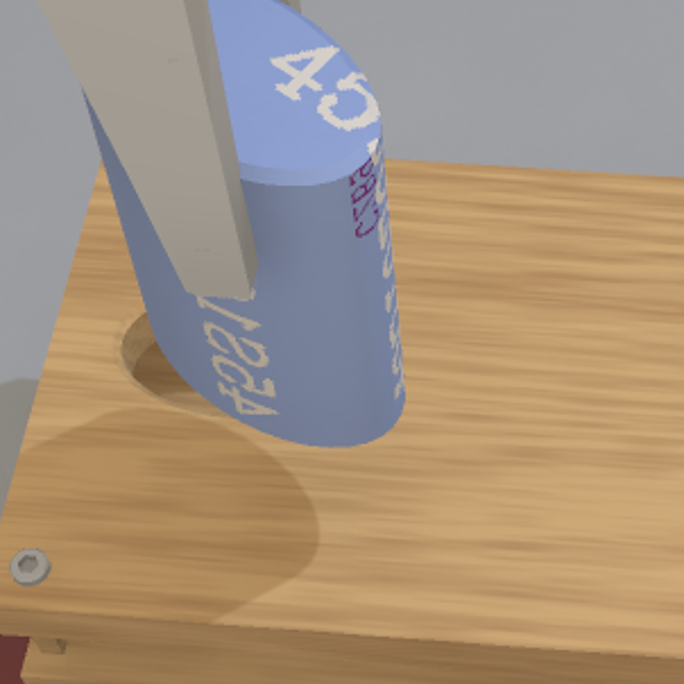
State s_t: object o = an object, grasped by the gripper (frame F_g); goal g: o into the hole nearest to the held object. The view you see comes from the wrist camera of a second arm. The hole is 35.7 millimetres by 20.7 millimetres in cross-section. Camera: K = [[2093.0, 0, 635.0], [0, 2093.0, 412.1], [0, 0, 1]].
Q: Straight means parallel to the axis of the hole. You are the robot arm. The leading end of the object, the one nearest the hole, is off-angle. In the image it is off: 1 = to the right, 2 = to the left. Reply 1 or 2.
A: 2
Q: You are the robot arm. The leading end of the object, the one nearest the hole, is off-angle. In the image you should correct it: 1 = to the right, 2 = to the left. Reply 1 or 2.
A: 1
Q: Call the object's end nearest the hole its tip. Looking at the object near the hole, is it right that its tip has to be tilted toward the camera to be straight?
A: Yes
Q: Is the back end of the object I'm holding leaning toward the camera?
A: Yes.
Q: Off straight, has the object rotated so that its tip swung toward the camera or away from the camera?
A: Away from the camera
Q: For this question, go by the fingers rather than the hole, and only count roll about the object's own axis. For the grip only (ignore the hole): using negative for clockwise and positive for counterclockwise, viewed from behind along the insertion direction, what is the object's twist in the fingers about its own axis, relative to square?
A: -30°
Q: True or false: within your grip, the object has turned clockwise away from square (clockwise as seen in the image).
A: True
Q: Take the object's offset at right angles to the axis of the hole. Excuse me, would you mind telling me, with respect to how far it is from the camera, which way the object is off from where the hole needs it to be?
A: Too near the camera
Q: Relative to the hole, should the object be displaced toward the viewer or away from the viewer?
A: Away from the viewer
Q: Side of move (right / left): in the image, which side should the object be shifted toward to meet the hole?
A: Left
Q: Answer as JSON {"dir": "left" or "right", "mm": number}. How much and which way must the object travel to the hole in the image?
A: {"dir": "left", "mm": 2.5}
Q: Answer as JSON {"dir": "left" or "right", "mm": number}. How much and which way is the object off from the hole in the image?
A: {"dir": "right", "mm": 2.5}
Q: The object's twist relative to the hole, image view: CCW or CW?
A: CW
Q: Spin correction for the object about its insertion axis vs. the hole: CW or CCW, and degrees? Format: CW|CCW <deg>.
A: CCW 30
